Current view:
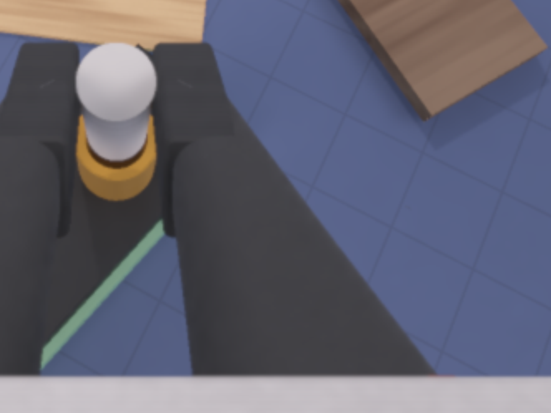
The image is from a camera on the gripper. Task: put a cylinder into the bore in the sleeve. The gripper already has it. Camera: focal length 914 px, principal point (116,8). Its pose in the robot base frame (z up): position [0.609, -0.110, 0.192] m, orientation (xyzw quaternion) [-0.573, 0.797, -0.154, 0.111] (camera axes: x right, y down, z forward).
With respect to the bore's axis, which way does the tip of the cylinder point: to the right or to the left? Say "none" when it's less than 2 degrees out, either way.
none
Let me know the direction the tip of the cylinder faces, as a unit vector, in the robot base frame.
[0.09, -0.03, -1.00]
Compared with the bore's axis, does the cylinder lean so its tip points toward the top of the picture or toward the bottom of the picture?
up
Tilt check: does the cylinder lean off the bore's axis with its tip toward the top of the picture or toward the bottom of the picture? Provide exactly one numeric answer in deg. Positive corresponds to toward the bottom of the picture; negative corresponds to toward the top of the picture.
-6
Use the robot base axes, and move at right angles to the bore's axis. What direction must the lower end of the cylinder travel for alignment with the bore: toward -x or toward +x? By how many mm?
+x, 0.7 mm
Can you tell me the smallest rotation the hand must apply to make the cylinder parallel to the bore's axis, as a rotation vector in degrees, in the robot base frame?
[2, 5, 0]
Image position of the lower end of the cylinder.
(116,130)
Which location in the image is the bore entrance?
(116,137)
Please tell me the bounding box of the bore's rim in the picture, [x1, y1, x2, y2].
[85, 107, 147, 168]
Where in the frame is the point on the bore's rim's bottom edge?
(116,169)
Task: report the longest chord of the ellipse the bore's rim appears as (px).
63 px
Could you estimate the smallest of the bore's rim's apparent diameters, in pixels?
61 px
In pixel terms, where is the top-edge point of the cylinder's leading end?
(116,100)
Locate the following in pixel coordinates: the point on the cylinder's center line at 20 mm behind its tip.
(116,113)
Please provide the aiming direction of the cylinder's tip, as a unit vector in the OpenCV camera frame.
[0.00, 0.28, 0.96]
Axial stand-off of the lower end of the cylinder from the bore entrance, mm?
Unclear when looking along the axis: about 0 to 20 mm. A look from the side would settle it.
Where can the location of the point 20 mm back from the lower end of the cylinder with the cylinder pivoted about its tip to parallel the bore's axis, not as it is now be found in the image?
(116,102)
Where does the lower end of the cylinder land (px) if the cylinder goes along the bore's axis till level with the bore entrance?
(116,141)
